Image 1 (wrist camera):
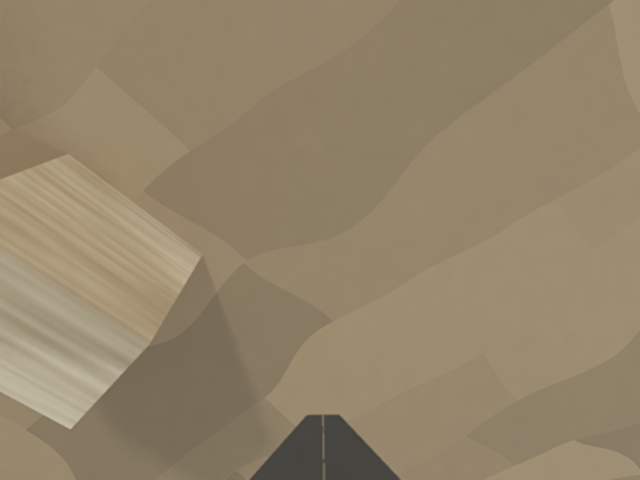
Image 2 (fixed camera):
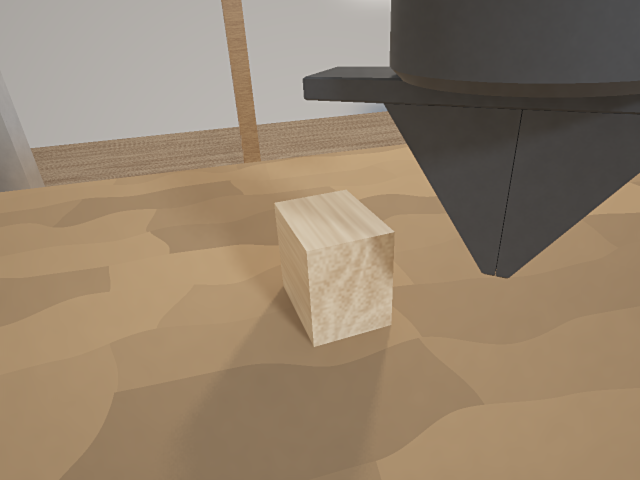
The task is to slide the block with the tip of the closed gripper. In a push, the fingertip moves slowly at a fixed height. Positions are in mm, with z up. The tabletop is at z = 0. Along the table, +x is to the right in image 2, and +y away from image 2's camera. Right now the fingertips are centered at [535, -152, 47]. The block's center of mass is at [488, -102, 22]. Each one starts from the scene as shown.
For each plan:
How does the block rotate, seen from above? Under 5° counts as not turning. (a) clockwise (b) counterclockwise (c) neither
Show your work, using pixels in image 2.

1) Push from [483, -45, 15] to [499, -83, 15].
Center of mass: [331, 262]
Path: [321, 219] to [354, 252]
Looking along the push, its line passes 18 mm left of the center of mass.
Pushing on the left turns it clockwise.
Answer: a

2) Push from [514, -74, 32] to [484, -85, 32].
Center of mass: [331, 262]
Path: [384, 210] to [321, 223]
Looking along the push, its line passes 17 mm right of the center of mass.
Pushing on the right turns it counterclockwise.
Answer: b

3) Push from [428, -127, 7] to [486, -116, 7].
Center of mass: [331, 262]
Path: [182, 334] to [329, 311]
Looking along the push, its line passes 14 mm right of the center of mass.
Pushing on the right turns it counterclockwise.
Answer: b

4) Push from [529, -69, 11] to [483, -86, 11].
Center of mass: [331, 262]
Path: [411, 243] to [320, 265]
Looking along the push, its line passes 17 mm right of the center of mass.
Pushing on the right turns it counterclockwise.
Answer: b

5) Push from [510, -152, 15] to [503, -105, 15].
Center of mass: [331, 262]
Path: [401, 358] to [366, 279]
Looking along the push, its line passes 14 mm right of the center of mass.
Pushing on the right turns it counterclockwise.
Answer: b
